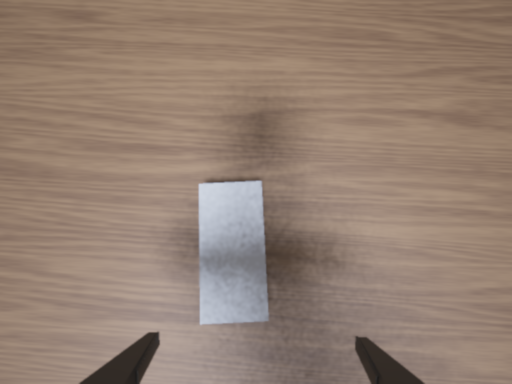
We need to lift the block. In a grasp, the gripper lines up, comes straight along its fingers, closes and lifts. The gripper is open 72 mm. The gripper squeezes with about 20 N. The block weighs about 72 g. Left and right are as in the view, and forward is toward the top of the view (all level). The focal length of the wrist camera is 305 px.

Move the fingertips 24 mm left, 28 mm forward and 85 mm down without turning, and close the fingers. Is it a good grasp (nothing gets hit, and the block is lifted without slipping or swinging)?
Yes

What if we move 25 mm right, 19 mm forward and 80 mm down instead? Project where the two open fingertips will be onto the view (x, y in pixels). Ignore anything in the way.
[240, 274] and [353, 276]

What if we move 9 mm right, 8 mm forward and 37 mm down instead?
[202, 300] and [348, 303]

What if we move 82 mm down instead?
[200, 304] and [314, 306]

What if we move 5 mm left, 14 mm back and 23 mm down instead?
[162, 360] and [329, 364]

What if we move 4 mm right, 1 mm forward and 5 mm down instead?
[175, 330] and [362, 335]

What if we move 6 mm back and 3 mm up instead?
[156, 358] and [358, 363]
